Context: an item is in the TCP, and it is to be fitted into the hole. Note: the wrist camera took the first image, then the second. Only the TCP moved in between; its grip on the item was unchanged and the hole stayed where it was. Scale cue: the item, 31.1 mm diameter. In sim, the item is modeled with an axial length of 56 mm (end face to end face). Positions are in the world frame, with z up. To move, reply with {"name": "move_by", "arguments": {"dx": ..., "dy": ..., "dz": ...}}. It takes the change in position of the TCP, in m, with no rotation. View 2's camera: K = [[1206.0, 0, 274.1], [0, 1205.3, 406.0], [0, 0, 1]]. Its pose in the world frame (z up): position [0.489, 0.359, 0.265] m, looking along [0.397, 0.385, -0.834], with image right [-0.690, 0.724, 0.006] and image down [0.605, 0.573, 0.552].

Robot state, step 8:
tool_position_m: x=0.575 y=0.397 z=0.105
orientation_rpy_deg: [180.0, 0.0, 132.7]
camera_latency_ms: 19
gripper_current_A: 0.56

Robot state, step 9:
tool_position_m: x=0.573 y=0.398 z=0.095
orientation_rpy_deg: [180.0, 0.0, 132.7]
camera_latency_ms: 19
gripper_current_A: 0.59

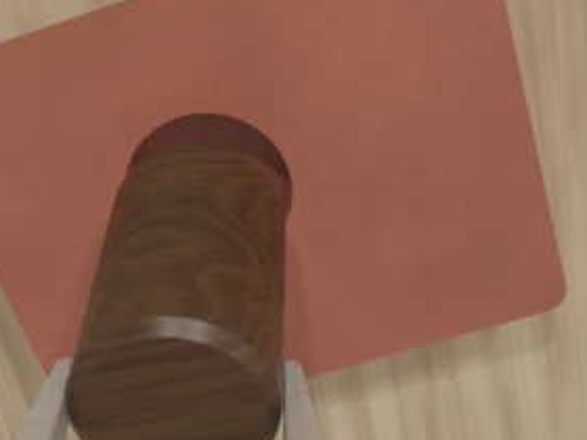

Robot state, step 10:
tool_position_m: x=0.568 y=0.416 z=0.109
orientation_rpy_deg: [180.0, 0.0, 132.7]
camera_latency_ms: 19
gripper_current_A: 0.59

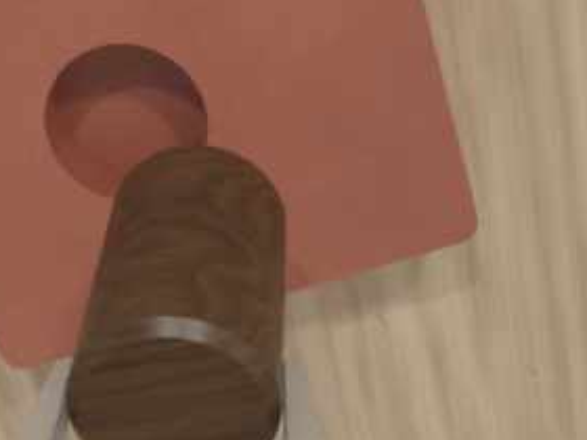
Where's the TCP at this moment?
x=0.568 y=0.416 z=0.109
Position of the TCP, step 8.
x=0.575 y=0.397 z=0.105
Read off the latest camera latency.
19 ms
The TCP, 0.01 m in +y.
{"name": "move_by", "arguments": {"dx": 0.000, "dy": 0.010, "dz": 0.000}}
